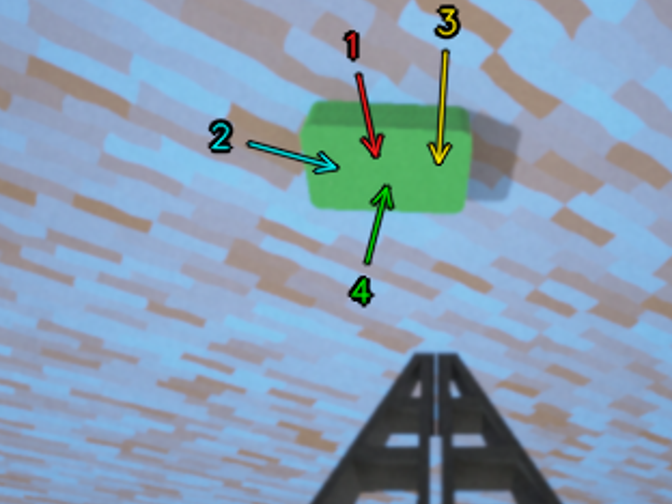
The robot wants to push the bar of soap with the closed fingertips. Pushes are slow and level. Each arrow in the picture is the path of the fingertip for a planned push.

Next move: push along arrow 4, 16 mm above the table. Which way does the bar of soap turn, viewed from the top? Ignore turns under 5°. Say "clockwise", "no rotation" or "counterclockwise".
no rotation
